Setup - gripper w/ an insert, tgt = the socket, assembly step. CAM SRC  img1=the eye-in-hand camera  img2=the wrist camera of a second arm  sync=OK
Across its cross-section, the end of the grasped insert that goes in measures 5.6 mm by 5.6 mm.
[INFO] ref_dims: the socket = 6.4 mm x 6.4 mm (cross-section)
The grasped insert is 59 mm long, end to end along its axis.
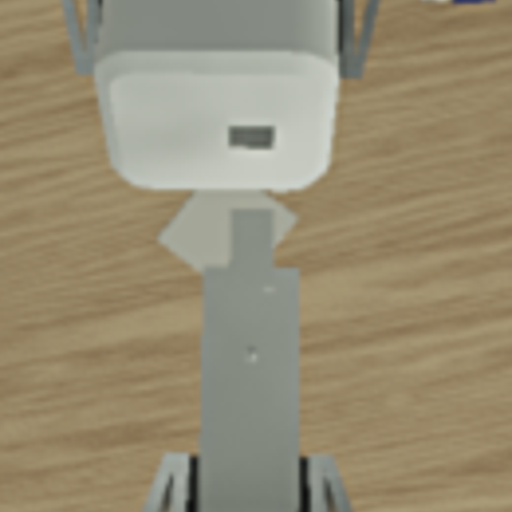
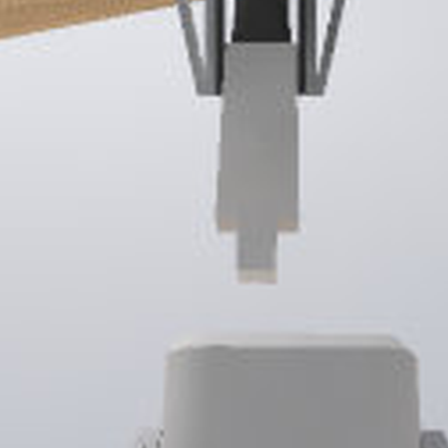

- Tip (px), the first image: (252, 216)
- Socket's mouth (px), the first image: (251, 137)
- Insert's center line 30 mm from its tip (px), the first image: (249, 454)
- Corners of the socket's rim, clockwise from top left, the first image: (228, 125), (275, 125), (274, 149), (228, 148)
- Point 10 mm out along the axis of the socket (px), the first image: (250, 203)
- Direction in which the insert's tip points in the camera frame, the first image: [0.02, -0.86, 0.51]
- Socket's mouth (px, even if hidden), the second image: (256, 362)
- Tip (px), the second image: (256, 276)
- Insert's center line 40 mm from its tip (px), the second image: (261, 42)
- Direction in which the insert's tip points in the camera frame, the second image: [-0.01, 0.84, -0.54]
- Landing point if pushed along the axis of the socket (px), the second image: (255, 362)
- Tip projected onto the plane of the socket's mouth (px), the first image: (253, 137)
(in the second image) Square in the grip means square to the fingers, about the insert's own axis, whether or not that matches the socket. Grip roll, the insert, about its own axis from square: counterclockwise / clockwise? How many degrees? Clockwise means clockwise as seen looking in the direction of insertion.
Hard to tell from this view: somewhere between 9.0° clockwise and 33.0° counterclockwise. I'd look again from closer, or from another side.
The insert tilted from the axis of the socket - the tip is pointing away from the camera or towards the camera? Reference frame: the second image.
Towards
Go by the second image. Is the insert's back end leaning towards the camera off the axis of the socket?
No
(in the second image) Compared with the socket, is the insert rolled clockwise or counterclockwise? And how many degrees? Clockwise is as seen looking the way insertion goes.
Hard to tell from this view: probably between 16.0° clockwise and 26.0° counterclockwise. I'd look again from closer, or from another side.
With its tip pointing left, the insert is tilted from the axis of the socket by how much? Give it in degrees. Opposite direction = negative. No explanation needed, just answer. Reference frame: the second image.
+0.2
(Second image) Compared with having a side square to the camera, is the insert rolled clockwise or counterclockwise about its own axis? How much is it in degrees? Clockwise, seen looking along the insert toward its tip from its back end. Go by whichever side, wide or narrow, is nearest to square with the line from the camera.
Can't tell exactly from this view: probably between 29.0° clockwise and 14.0° counterclockwise. A closer look or another angle would help.
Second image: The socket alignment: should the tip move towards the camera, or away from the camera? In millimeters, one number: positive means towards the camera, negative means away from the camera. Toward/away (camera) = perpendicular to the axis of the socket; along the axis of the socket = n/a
0.0
